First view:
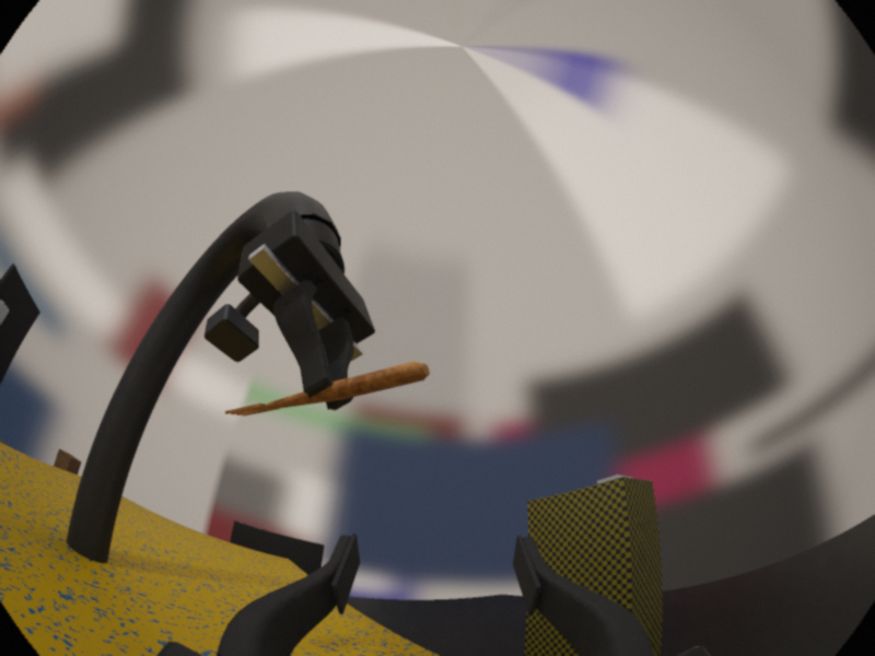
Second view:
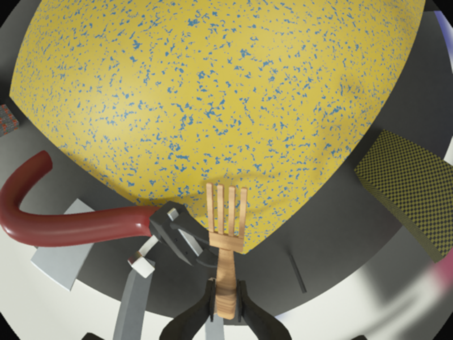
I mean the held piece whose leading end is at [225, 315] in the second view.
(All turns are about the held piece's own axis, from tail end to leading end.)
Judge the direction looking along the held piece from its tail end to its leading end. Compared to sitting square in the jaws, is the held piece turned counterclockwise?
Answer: no

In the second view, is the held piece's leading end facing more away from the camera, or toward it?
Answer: away

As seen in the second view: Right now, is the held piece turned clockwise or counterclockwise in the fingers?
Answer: clockwise
